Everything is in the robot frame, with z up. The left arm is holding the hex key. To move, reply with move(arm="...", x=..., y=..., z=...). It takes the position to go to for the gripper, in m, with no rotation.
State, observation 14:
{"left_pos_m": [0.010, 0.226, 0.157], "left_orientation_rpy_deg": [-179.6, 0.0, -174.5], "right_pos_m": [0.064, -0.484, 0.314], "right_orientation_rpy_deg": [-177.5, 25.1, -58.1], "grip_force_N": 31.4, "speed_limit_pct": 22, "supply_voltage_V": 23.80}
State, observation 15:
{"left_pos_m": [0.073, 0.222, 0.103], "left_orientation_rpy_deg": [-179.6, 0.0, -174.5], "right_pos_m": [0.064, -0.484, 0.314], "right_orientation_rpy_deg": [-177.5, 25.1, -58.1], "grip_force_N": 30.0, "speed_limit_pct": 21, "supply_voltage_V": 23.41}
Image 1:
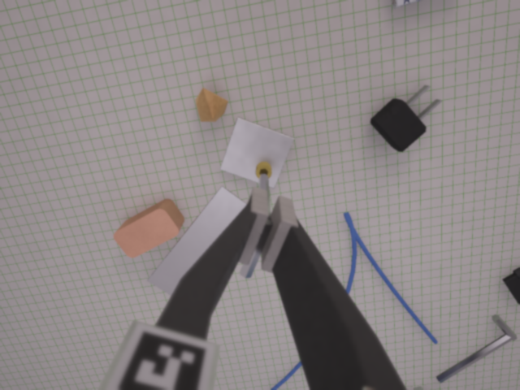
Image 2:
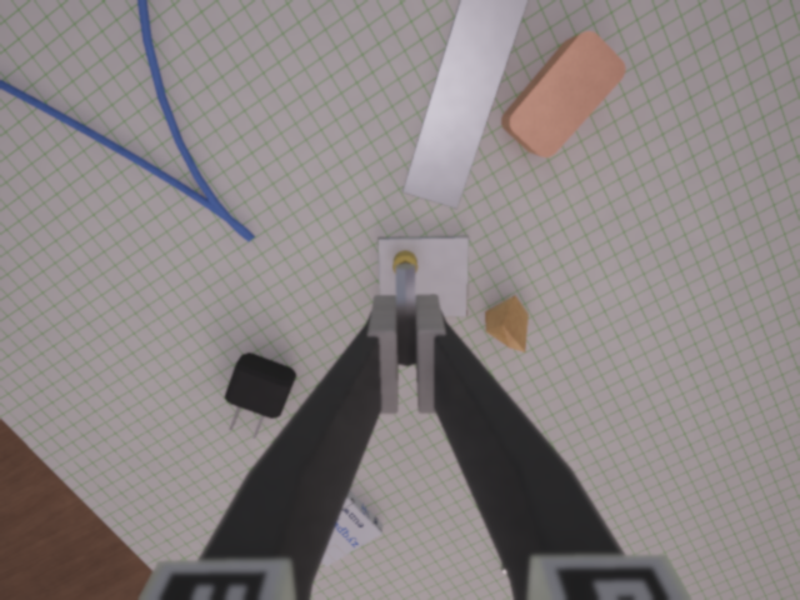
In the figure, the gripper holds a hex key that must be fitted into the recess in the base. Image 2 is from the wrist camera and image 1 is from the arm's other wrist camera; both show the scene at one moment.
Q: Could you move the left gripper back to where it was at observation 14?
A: move(arm="left", x=0.010, y=0.226, z=0.157)
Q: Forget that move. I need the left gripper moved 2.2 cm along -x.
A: move(arm="left", x=0.051, y=0.222, z=0.103)
